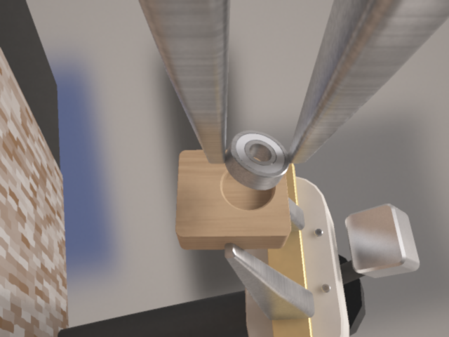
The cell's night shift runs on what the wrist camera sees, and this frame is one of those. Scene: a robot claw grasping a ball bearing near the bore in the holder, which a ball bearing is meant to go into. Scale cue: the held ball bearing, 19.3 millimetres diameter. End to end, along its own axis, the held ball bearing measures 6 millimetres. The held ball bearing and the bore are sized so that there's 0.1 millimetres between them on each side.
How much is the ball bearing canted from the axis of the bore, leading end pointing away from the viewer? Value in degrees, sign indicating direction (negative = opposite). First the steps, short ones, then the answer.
Leading end at [253, 165]
10 mm back along its center line: [265, 144]
If it were straight, that would be at [255, 149]
The difference has a component of 7.3 px away from the viewer
At about 2.86 px/mm, that's 7.3 / 2.86 = 2.6 mm
Its rear end leans asin(2.6 / 10) = 15° that way, so its leading end points toward the viewer
Answer: -15
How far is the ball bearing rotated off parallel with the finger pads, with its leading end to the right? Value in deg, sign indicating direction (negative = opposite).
-17
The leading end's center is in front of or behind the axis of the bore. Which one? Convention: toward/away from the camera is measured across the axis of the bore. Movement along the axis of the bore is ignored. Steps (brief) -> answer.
Leading end at [253, 165], bore at [247, 185]
Gap along the axis ≈ 24.3 mm
Pushed straight in, it lands at [248, 196]
Its miss has a component of 11.0 px toward the viewer
Scale that way ≈ 2.41 px/mm
Offset = 11.0 / 2.41 = 4.6 mm
Answer: in front
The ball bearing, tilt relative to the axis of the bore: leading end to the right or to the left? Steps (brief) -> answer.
Leading end at [253, 165]
10 mm back along its center line: [265, 144]
If it were straight, that would be at [255, 149]
The difference has a component of 8.3 px to the right
At about 3.37 px/mm, that's 8.3 / 3.37 = 2.5 mm
Its rear end leans asin(2.5 / 10) = 14° that way, so its leading end points to the left
Answer: left
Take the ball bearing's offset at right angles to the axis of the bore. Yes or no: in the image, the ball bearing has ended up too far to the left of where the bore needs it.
No
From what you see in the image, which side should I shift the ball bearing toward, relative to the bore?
The left
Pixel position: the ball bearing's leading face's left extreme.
[224, 156]
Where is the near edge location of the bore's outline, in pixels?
[244, 209]
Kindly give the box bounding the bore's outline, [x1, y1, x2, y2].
[222, 162, 273, 209]
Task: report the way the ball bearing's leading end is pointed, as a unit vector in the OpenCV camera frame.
[-0.29, 0.63, 0.72]
